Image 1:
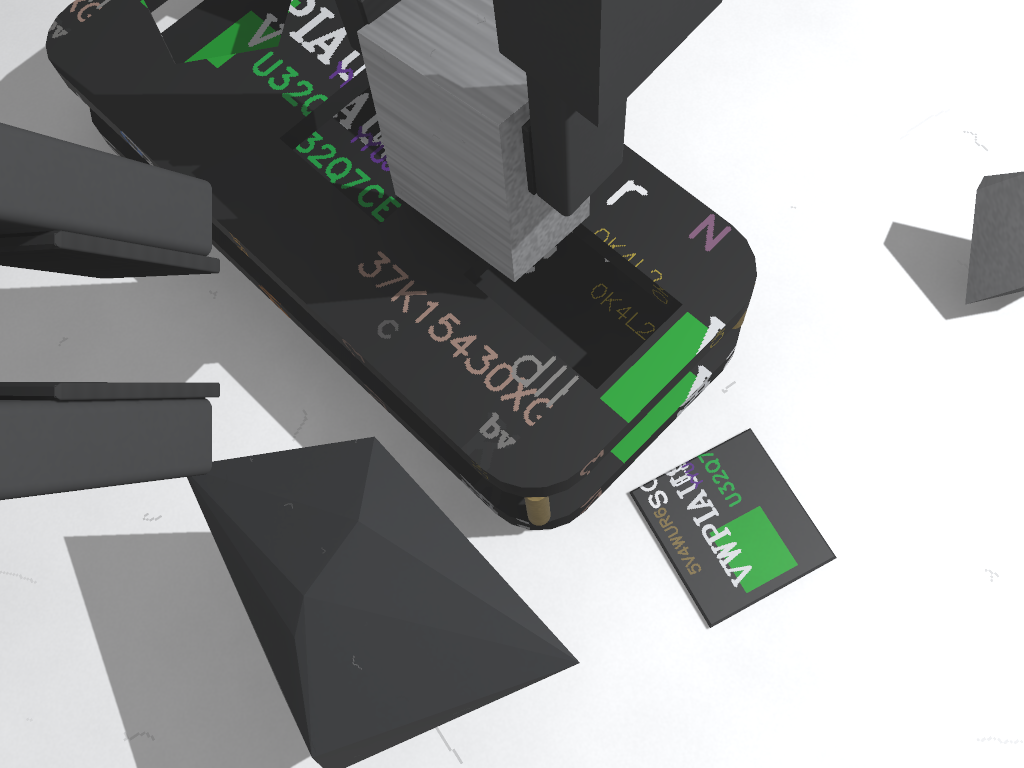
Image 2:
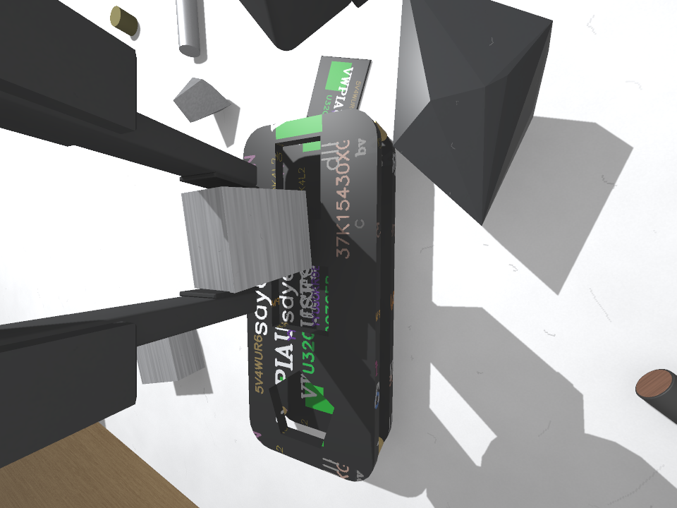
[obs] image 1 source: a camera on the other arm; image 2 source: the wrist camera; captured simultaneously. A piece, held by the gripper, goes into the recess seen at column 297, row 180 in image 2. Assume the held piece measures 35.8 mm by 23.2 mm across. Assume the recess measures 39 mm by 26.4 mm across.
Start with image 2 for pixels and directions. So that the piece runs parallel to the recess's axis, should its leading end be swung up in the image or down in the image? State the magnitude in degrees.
down, 6°

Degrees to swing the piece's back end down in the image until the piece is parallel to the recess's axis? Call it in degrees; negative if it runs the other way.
-6

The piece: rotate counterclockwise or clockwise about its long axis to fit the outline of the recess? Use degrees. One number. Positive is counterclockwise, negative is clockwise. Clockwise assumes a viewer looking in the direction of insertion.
-2

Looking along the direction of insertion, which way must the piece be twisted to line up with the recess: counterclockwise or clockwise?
clockwise

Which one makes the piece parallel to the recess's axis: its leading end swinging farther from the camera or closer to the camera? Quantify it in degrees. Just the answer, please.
farther, 5°

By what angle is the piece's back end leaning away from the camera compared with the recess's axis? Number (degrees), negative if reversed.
5
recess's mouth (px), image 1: [571, 289]
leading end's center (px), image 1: [491, 204]
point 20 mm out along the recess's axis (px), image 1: [570, 240]
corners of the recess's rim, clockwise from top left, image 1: [463, 274], [548, 197], [682, 304], [596, 389]
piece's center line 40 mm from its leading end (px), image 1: [474, 61]
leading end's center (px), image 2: [289, 230]
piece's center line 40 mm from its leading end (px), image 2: [218, 239]
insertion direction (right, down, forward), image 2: [0.43, -0.07, 0.90]
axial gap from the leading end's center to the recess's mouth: 5 mm
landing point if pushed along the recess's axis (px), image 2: [295, 230]
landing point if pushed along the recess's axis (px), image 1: [493, 217]
